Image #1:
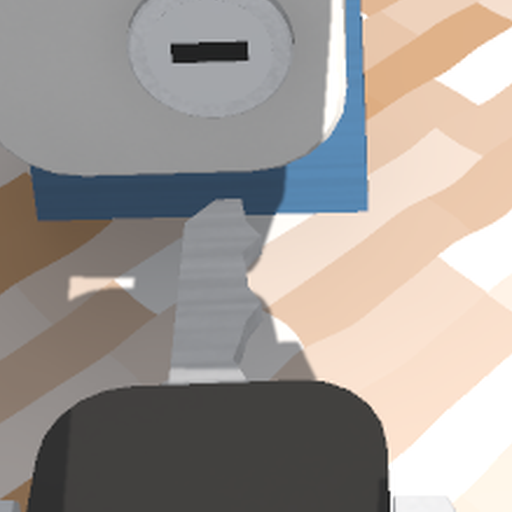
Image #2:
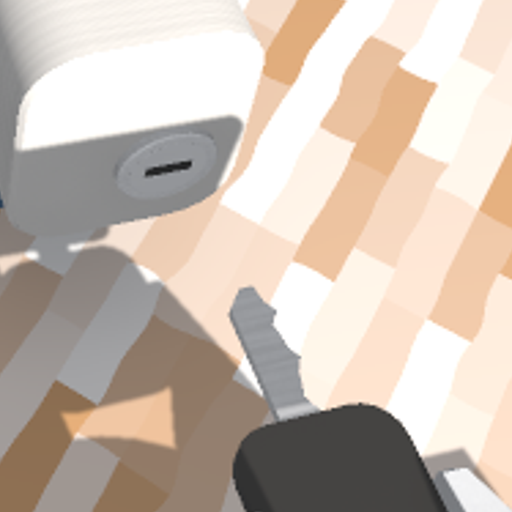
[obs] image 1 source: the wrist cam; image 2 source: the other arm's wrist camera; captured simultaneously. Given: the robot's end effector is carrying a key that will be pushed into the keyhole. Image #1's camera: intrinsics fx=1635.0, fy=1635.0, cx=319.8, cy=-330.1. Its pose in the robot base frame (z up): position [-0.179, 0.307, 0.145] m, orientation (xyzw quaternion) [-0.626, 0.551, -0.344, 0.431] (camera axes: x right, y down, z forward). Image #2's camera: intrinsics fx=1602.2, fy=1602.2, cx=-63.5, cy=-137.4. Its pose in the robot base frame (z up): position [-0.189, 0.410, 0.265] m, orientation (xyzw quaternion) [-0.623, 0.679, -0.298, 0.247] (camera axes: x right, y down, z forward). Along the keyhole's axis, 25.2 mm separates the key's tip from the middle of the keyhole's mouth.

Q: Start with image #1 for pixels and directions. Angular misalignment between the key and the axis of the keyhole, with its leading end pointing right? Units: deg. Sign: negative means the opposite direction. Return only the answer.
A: -1

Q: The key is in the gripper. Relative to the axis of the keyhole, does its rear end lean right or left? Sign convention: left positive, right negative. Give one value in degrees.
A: -1

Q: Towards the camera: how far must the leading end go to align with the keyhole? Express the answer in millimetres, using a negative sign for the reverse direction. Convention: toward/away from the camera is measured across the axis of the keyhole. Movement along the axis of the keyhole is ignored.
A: -1.0
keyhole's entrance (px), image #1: (209, 52)
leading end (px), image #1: (229, 208)
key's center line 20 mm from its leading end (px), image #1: (218, 372)
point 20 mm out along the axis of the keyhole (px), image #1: (195, 175)
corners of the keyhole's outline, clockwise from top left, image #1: (170, 43), (247, 40), (248, 60), (172, 63)
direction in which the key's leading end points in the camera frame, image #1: [-0.01, -0.39, 0.92]
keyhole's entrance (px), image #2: (168, 168)
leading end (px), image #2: (244, 290)
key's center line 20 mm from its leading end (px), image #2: (296, 404)
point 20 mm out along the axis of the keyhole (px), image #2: (211, 268)
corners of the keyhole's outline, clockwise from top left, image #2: (146, 168), (192, 159), (190, 168), (144, 177)
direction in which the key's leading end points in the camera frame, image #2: [-0.26, -0.68, 0.69]
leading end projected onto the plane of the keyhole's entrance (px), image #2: (189, 162)
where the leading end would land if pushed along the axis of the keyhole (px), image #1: (243, 47)
